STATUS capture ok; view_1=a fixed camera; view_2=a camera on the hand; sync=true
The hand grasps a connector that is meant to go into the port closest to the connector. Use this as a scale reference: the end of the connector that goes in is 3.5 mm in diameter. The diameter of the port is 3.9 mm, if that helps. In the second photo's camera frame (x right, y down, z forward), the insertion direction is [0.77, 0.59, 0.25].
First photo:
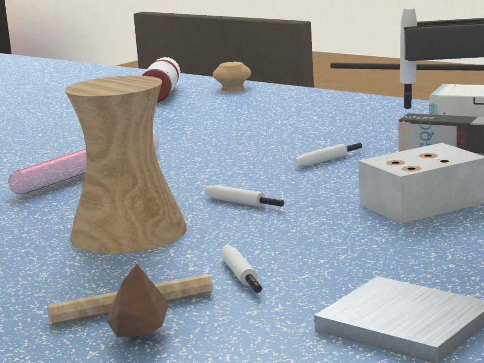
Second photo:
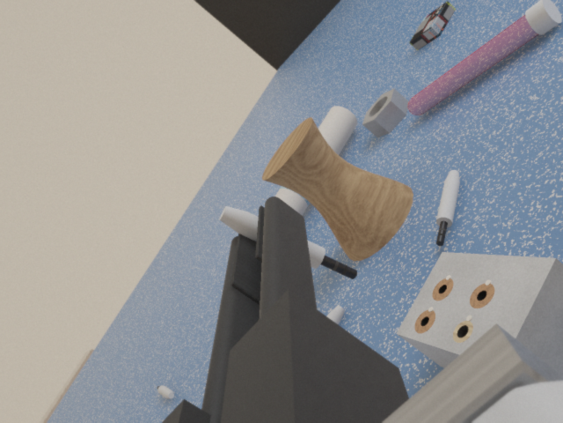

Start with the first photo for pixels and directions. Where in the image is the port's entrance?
[411, 168]
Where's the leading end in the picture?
[407, 108]
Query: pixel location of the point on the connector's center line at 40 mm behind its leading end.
[408, 27]
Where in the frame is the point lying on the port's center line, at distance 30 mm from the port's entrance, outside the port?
[410, 108]
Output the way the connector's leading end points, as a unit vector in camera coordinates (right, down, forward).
[0.06, 0.88, 0.47]
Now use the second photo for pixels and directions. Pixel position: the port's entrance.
[424, 321]
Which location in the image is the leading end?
[355, 275]
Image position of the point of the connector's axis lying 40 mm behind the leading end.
[249, 225]
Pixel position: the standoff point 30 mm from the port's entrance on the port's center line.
[361, 273]
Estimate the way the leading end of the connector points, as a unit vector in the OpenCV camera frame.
[0.88, 0.42, 0.20]
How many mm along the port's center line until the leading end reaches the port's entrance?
30.5 mm
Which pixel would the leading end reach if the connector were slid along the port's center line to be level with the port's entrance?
[419, 323]
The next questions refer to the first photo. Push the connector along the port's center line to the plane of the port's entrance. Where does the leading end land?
[408, 170]
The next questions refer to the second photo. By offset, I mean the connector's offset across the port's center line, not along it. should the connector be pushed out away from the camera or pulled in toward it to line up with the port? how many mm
pulled in toward the camera, 2.1 mm
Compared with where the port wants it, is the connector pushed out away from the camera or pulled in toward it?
Pushed out
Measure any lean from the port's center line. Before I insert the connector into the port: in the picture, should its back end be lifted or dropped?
Lifted
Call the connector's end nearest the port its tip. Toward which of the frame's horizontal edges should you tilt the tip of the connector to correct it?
Toward the bottom edge
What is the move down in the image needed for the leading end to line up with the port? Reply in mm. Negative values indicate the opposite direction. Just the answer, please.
-1.8
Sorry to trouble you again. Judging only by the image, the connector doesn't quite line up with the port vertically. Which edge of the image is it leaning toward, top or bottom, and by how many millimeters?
Bottom, 1.8 mm
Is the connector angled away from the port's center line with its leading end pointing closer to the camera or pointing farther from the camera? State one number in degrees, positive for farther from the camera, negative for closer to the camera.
-3
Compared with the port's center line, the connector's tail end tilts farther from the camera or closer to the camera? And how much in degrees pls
farther, 3°
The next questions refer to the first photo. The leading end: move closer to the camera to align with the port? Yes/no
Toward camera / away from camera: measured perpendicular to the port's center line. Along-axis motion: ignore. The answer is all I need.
no
